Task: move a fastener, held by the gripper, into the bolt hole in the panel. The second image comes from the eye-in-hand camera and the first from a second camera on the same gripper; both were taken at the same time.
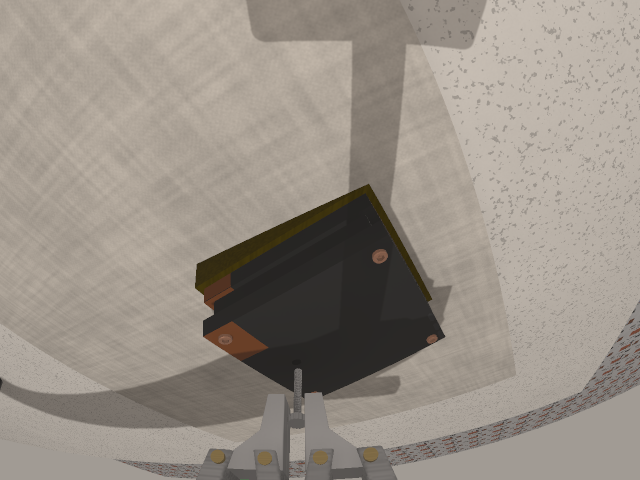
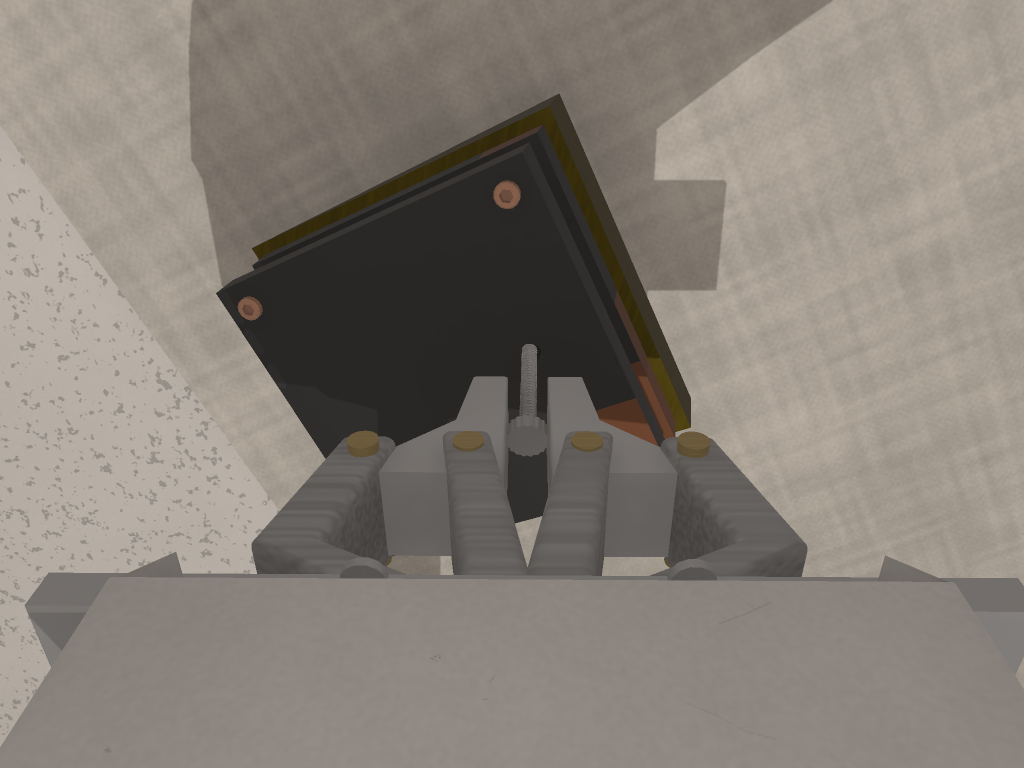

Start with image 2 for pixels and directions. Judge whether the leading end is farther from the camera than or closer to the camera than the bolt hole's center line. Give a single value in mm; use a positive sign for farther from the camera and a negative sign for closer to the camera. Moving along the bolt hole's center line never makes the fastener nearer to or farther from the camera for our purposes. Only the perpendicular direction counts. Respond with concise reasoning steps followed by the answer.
Image 2: leading end at (529, 349), bolt hole at (531, 353)
Image 1: leading end at (298, 370), bolt hole at (296, 362)
Let g be the gap along the axis, d the offset away from image 2's camera, and s the offset to the right in image 2
s ≈ -0.7 mm
In image 2 it looks -0.6 mm out along the axis: 0.48 g + 0.88 d = -0.6
In image 1 it looks 3.4 mm out along the axis: 0.85 g - 0.5 d - 0.15 s = 3.4
Solving: g = 2.6 mm, d = -2.1 mm
Answer: -2.1

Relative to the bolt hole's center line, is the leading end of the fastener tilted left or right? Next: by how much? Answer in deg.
Left, 12°

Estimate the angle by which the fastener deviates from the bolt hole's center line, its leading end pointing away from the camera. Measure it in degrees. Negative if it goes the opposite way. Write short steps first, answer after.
Leading end at (529, 349)
20 mm back along its center line: (527, 421)
If it were straight, that would be at (509, 402)
The difference has a component of 12.6 px farther from the camera
At about 4.96 px/mm, that's 12.6 / 4.96 = 2.5 mm
Its tail end leans asin(2.5 / 20) = 7° that way, so its leading end points closer to the camera
Answer: -7
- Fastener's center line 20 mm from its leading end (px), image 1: (297, 412)
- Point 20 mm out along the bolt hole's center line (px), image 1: (305, 407)
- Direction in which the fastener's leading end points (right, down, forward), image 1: [-0.03, -0.49, 0.87]
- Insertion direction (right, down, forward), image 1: [-0.19, -0.62, 0.76]
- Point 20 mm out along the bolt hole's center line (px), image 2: (512, 406)
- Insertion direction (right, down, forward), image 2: [0.19, -0.48, 0.85]
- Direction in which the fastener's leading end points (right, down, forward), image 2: [0.03, -0.64, 0.77]
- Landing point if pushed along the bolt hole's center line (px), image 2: (531, 343)
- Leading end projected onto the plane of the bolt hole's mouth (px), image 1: (297, 365)
